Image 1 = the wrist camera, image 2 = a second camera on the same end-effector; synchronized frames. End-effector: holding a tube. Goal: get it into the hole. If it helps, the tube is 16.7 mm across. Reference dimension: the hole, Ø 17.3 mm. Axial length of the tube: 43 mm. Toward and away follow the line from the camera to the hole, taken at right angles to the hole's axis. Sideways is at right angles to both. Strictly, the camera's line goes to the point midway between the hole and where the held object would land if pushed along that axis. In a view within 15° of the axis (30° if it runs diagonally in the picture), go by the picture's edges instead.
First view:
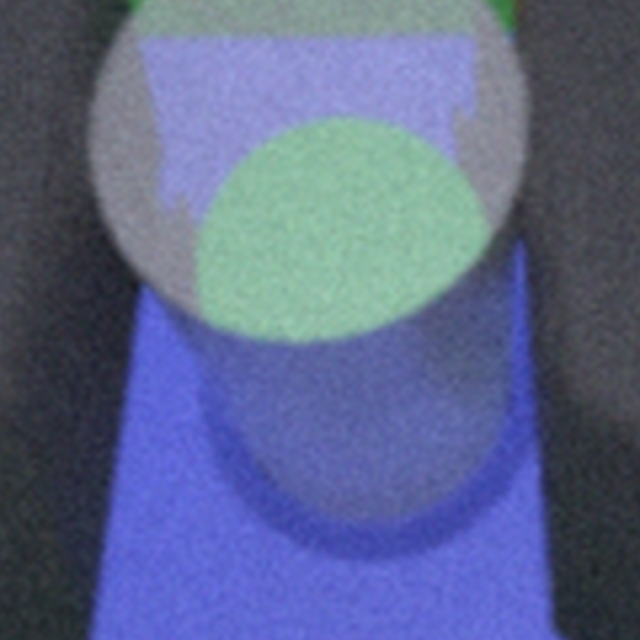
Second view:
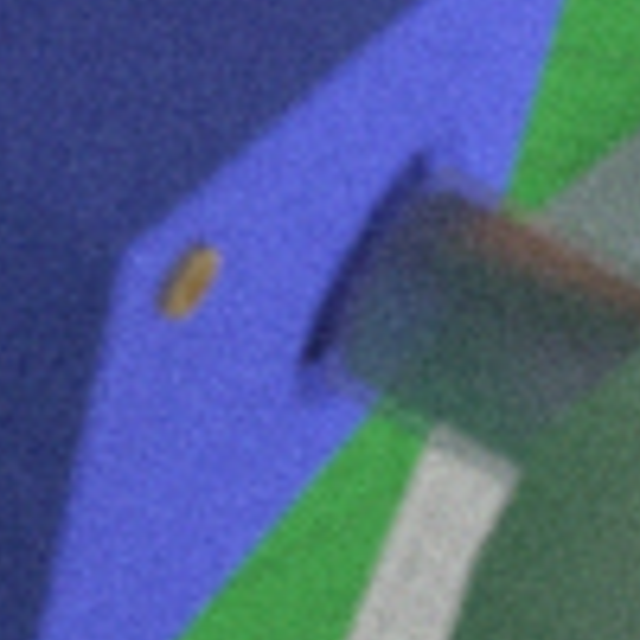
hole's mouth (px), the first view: (371, 371)
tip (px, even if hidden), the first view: (371, 375)
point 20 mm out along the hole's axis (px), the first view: (349, 280)
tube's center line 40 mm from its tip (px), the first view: (315, 146)
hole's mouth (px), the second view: (384, 266)
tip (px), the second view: (384, 270)
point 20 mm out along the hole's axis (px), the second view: (626, 396)
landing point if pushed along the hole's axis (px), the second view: (382, 269)
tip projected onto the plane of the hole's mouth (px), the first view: (372, 375)
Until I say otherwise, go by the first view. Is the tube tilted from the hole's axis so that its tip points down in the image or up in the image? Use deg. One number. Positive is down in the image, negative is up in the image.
0
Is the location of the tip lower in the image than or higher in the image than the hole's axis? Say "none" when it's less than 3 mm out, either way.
none
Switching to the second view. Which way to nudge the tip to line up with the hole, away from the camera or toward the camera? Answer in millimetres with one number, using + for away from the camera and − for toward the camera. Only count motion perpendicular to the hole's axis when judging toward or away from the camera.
0.2
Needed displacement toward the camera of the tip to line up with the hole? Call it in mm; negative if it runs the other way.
-0.2
